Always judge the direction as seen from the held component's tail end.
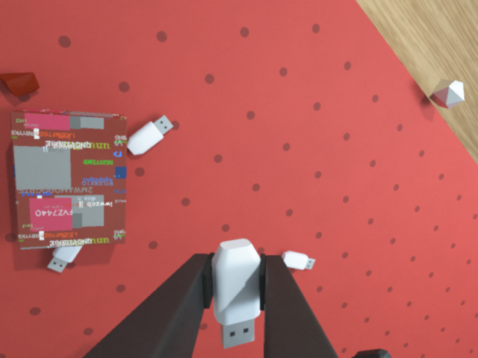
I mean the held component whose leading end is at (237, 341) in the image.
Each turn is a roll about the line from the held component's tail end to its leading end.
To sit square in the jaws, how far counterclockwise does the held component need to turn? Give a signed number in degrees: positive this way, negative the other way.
-25.0

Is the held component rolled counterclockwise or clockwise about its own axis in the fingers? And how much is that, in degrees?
25.0° counterclockwise
